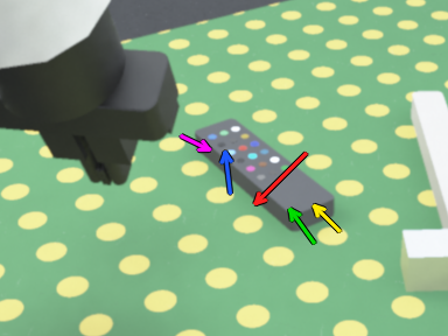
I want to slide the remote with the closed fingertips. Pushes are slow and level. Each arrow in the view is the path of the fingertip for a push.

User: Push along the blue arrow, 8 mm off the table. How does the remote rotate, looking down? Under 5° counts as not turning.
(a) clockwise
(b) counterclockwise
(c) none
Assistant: a
